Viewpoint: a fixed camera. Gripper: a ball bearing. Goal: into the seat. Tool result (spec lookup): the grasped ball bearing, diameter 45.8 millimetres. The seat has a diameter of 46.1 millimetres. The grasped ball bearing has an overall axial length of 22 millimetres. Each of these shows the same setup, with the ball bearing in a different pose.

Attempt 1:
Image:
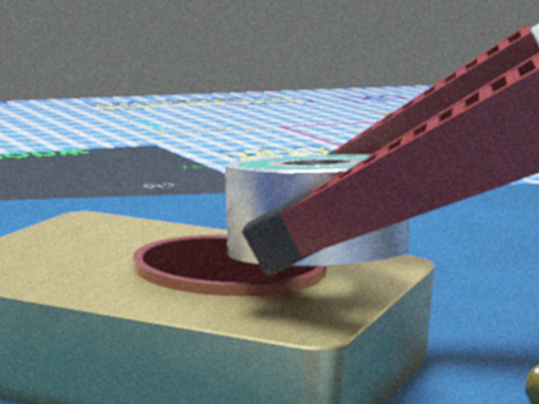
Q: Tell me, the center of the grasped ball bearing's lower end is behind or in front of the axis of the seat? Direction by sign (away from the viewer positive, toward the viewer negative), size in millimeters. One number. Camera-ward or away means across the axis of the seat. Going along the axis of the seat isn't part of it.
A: -10.7

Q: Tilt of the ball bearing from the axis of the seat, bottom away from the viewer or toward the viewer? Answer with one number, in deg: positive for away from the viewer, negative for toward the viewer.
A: -6
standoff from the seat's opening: 5.7 mm

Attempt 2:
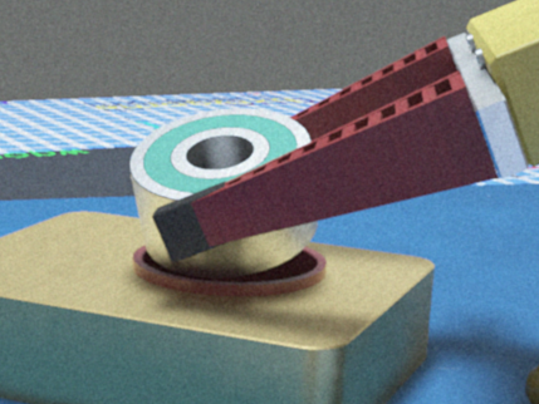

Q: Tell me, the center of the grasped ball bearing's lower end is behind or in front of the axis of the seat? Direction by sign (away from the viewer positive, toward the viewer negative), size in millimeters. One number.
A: 0.1

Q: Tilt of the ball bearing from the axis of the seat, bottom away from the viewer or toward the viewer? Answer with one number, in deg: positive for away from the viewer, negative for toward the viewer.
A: 19
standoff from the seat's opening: 8.4 mm

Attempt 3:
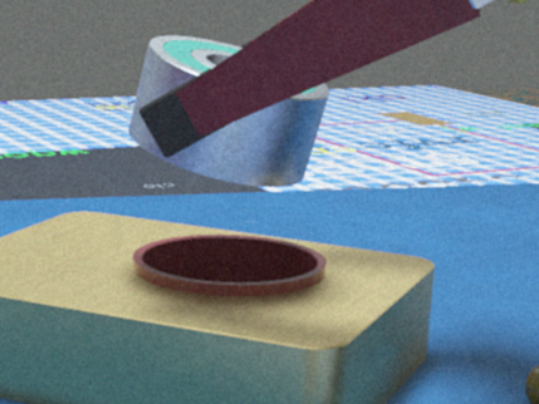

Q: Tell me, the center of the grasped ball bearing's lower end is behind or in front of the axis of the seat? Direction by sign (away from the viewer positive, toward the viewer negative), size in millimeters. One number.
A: -4.5

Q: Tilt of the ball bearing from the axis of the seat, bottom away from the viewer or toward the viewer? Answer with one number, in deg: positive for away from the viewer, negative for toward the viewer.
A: 6
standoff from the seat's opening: 28.7 mm
